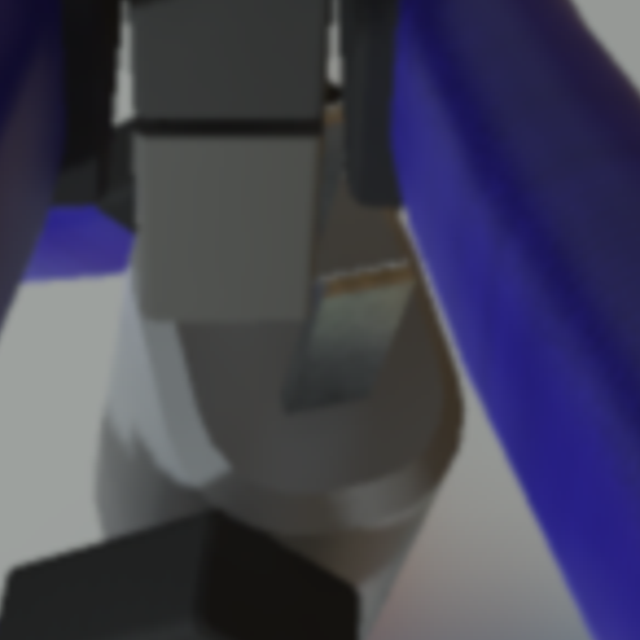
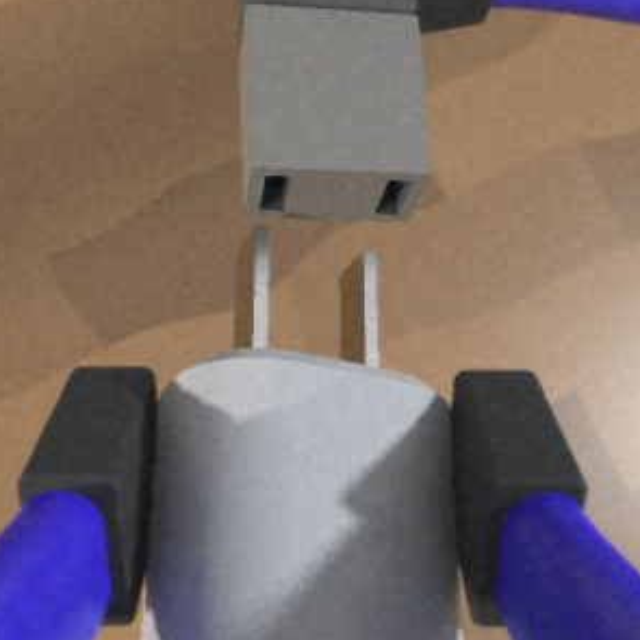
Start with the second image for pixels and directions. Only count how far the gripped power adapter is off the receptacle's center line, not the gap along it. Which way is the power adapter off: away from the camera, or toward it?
away
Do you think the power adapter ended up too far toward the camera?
No
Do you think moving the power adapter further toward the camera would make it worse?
No
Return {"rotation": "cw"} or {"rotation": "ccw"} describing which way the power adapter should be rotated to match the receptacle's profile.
{"rotation": "ccw"}
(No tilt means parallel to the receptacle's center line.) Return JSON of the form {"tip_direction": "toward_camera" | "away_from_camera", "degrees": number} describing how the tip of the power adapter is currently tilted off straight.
{"tip_direction": "away_from_camera", "degrees": 7}
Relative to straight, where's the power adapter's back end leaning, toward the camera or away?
It's leaning toward the camera.
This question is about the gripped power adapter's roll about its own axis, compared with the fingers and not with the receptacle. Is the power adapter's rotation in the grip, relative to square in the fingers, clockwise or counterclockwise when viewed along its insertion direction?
Clockwise
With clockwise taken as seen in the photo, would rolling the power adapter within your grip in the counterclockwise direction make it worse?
No
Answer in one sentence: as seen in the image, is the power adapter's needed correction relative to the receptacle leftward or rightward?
Its needed correction is rightward.
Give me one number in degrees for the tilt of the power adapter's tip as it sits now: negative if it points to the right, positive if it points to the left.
-2°
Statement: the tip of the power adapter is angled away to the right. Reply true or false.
true
